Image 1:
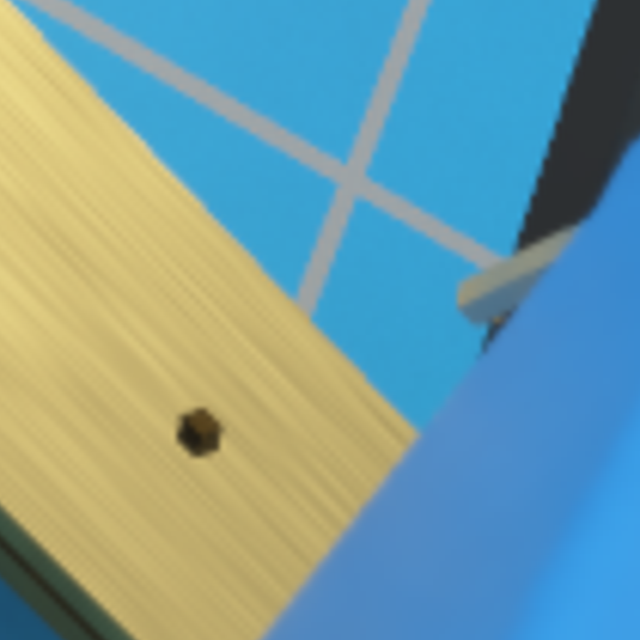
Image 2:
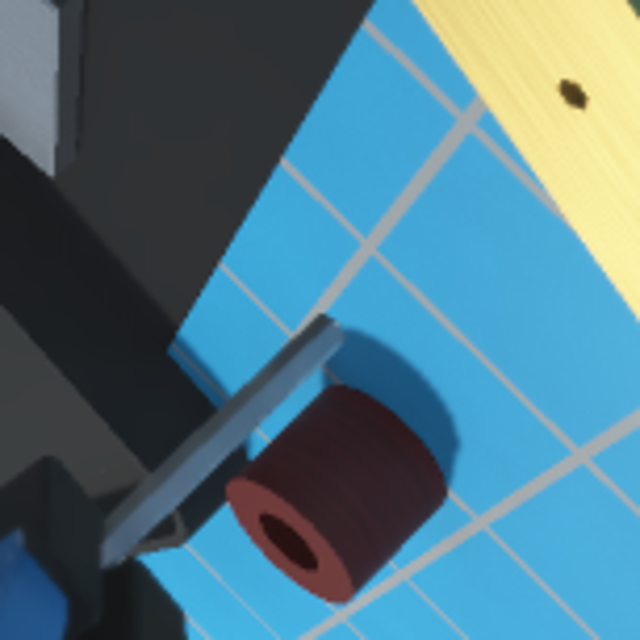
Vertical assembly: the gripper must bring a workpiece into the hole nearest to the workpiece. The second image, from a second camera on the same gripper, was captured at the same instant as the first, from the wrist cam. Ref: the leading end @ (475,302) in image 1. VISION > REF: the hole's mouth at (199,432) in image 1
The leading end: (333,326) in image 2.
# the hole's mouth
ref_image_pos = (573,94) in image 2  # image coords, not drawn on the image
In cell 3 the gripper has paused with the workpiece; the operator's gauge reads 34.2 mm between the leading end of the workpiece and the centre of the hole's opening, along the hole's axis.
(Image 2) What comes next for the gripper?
It's lined up and straight, so guide it straight in.
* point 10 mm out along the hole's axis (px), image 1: (274,397)
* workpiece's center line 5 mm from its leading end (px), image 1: (522,280)
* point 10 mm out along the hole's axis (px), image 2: (506,159)
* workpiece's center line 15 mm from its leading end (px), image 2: (217,438)
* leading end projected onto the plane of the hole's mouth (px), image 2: (573,94)
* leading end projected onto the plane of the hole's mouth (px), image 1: (199,432)
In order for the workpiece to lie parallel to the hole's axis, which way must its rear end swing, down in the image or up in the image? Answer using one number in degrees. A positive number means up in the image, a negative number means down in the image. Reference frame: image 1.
0
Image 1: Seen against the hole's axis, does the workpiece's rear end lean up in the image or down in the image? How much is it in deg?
0°
